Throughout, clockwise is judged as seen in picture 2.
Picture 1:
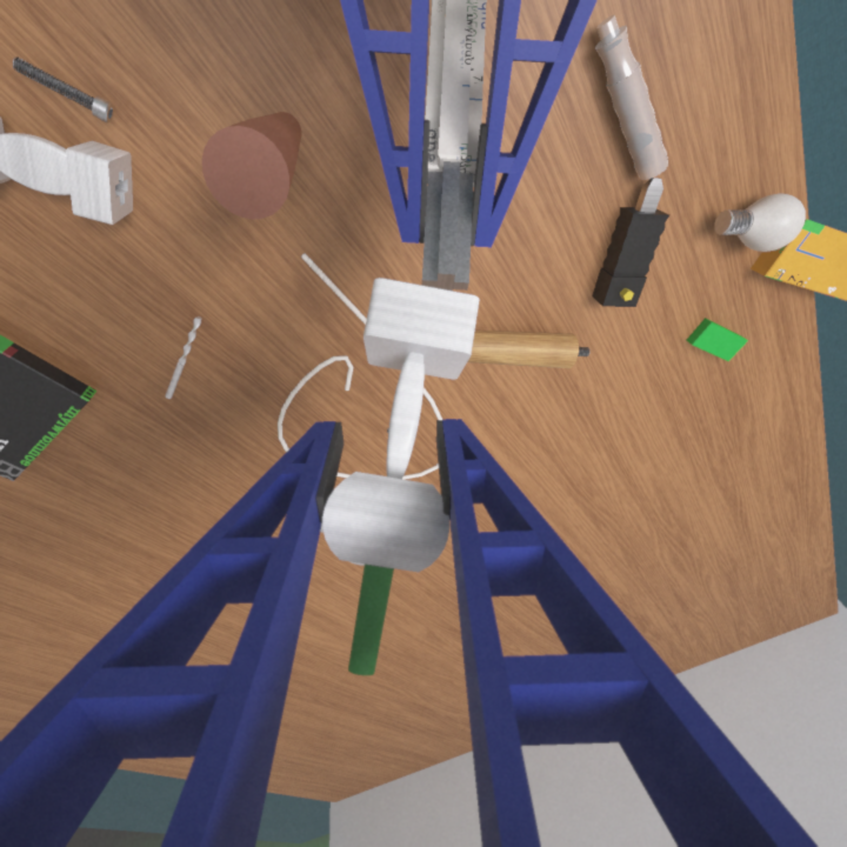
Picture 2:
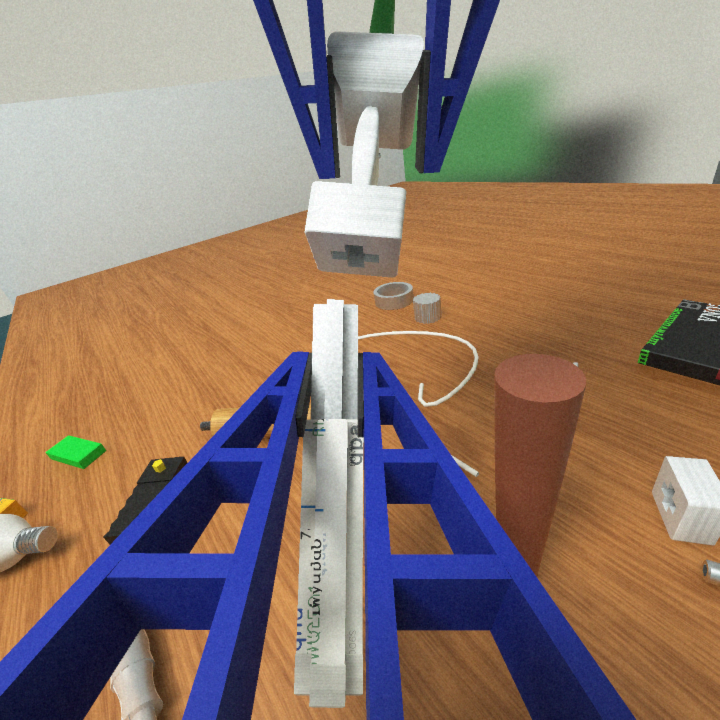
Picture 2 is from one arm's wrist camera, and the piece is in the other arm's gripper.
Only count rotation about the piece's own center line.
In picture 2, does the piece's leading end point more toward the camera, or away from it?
toward
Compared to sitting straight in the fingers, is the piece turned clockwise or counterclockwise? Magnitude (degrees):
counterclockwise, 3°
